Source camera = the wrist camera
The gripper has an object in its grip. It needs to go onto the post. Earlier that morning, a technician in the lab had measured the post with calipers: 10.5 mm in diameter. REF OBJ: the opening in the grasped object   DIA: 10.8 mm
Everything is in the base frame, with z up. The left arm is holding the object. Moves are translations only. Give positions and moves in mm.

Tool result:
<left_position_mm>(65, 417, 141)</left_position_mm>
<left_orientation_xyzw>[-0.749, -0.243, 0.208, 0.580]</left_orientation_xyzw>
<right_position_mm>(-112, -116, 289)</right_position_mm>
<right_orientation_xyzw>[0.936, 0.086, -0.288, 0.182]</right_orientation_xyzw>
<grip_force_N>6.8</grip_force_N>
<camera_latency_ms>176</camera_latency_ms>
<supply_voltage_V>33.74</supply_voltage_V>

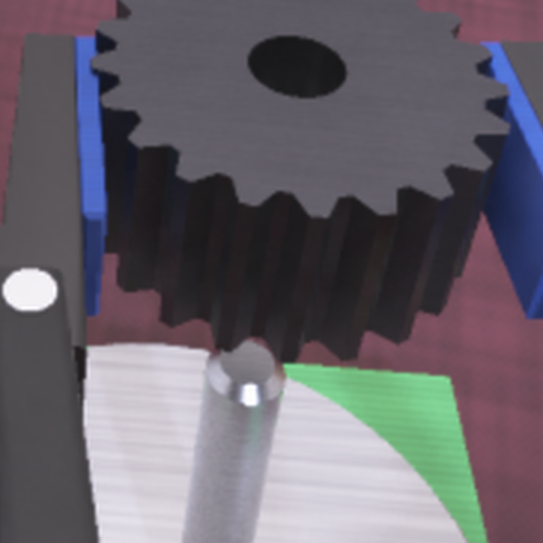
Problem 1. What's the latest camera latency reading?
176 ms
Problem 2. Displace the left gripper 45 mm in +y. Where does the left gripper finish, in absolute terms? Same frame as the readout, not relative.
(65, 462, 141)
